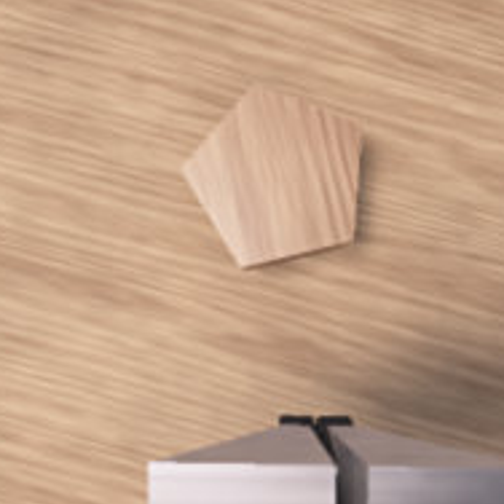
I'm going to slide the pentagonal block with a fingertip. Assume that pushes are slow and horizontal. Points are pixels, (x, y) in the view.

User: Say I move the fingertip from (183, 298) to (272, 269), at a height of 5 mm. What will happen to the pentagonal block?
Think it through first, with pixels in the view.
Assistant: In the view, it goes mostly right.
The center of mass is at (278, 184). Projected to the push's height, it's at (278, 189).
The push's line passes below the center of mass.
Pushing right, below the center of mass, turns it counterclockwise.
Answer: It slides, and turns counterclockwise by about 30° (seen from above).
